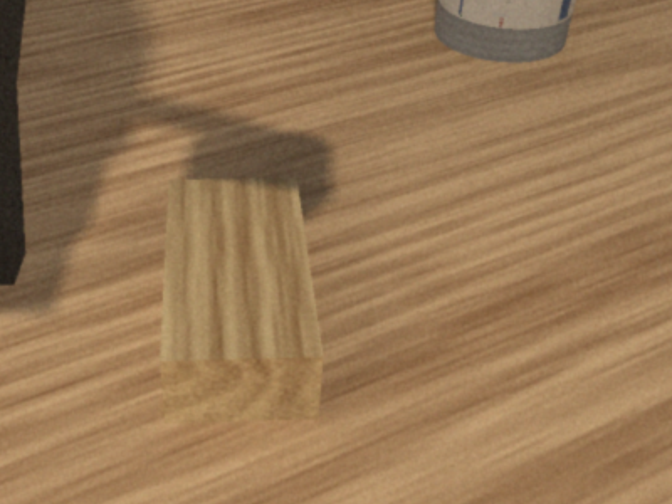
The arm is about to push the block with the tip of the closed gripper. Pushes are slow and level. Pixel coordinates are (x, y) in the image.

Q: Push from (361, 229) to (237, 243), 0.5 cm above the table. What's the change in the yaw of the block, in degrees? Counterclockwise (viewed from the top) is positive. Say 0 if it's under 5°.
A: 26
